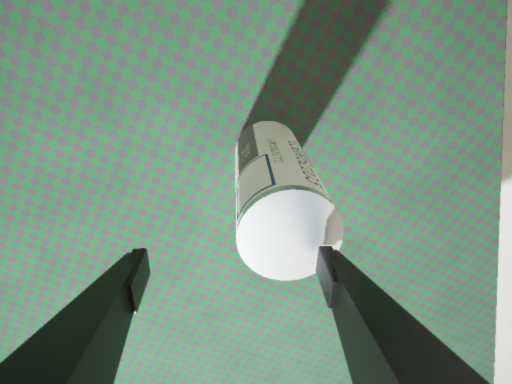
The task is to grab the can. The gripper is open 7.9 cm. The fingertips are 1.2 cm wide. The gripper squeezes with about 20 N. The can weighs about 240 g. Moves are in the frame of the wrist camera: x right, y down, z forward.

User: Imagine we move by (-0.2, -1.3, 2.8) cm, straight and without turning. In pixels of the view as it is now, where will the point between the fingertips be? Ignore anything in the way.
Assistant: (234, 225)

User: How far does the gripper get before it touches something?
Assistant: About 0.9 cm
